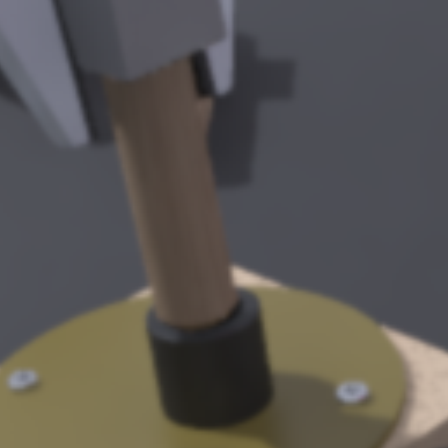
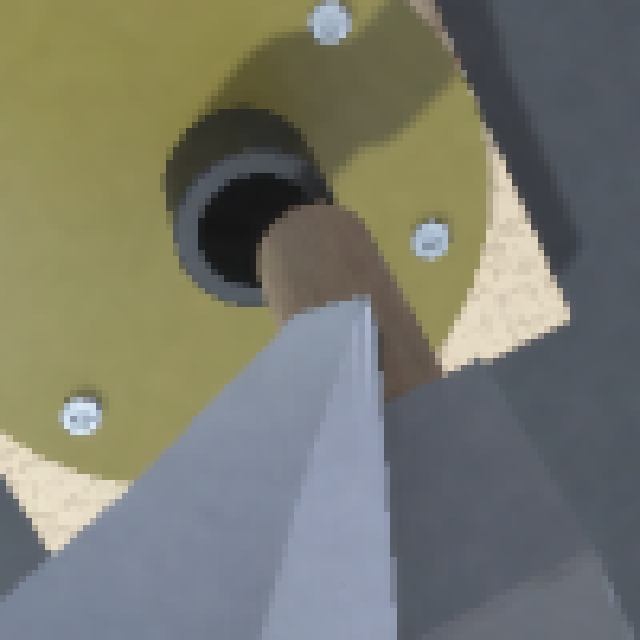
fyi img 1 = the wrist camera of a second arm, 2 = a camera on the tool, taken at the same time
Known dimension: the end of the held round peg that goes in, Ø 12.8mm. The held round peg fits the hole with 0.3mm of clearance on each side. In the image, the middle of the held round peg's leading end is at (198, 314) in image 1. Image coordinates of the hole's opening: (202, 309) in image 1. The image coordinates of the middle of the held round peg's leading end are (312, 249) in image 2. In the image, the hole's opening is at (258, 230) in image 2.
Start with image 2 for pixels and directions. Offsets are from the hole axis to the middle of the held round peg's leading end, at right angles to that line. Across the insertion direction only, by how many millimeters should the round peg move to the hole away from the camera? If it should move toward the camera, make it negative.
-3 mm

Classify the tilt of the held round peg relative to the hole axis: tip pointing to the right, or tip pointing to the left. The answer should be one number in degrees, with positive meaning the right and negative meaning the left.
0.0

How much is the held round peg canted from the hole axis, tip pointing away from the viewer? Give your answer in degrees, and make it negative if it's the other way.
-2.5
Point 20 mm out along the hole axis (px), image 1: (182, 193)
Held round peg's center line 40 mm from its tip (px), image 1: (146, 72)
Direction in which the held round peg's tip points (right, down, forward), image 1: [0.20, 0.92, 0.33]
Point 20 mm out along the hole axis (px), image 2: (286, 312)
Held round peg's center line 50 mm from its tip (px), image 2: (441, 551)
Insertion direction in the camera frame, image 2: [-0.18, -0.22, 0.96]
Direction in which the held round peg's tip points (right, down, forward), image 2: [-0.19, -0.26, 0.95]
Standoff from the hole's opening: 2 mm
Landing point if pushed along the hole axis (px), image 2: (309, 241)
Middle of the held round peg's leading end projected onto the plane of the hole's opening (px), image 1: (201, 328)

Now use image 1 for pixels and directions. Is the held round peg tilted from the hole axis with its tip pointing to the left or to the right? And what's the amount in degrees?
Right, 2.2 deg
